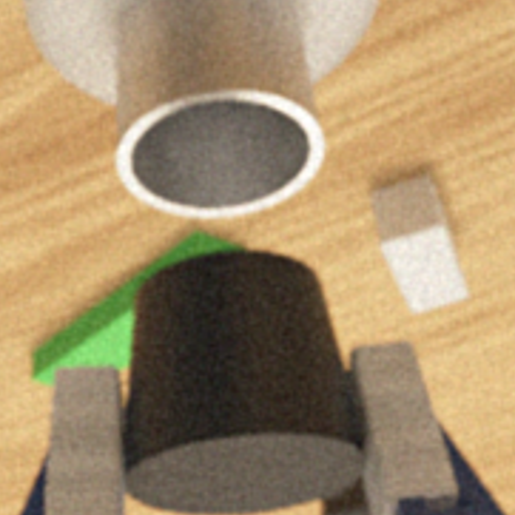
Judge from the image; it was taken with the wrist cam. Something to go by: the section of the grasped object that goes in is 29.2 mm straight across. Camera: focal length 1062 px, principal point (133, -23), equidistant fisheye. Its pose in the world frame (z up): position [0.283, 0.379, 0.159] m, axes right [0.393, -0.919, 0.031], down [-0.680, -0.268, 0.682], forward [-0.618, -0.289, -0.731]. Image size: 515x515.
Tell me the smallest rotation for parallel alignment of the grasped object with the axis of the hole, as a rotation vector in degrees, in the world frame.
[0, 0, 0]
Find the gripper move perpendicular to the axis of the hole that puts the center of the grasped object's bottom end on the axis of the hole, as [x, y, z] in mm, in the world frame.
[-4.2, -3.6, 0.0]
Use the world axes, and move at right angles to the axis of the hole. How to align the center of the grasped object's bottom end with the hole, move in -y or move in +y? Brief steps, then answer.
Move right ≈ 1.0 mm, along [0.50, -0.86, 0.00]
Move away from the camera ≈ 5.5 mm, along [-0.86, -0.50, 0.00]
y: 1.0 × -0.86 + 5.5 × -0.5 = -3.6 mm
So: -y
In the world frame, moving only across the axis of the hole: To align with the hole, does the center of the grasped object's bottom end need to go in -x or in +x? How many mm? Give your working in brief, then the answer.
Move right ≈ 1.0 mm, along [0.50, -0.86, 0.00]
Move away from the camera ≈ 5.5 mm, along [-0.86, -0.50, 0.00]
x: 1.0 × 0.5 + 5.5 × -0.86 = -4.2 mm
So: 4.2 mm -x
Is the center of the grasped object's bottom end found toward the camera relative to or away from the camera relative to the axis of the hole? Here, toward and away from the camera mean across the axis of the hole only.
toward
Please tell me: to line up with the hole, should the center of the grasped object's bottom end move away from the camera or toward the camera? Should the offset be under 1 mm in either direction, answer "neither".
away
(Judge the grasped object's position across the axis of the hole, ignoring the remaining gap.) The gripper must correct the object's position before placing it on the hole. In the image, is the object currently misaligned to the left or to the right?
To the left
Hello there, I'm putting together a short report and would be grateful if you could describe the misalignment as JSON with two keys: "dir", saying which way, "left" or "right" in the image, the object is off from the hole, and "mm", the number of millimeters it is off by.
{"dir": "left", "mm": 1.0}
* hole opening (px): (220, 158)
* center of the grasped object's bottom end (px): (228, 298)
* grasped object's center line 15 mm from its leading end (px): (237, 395)
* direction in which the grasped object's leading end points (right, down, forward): [-0.03, -0.68, 0.73]
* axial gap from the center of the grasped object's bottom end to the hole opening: 28.8 mm
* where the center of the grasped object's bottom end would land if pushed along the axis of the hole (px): (212, 138)
